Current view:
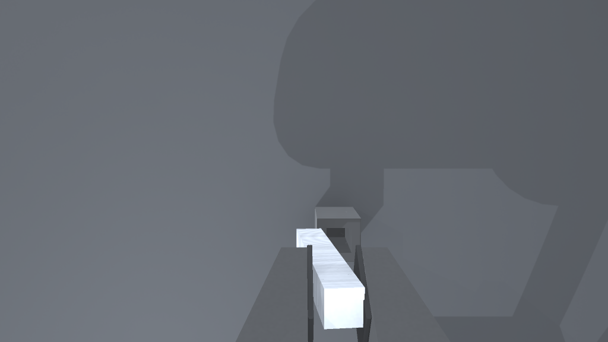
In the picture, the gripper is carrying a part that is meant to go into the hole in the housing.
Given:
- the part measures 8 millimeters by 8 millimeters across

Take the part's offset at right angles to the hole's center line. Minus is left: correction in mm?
10.0 mm
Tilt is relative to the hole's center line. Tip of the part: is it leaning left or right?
Left.
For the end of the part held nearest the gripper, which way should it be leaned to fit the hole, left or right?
left
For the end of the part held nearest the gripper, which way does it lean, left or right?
right
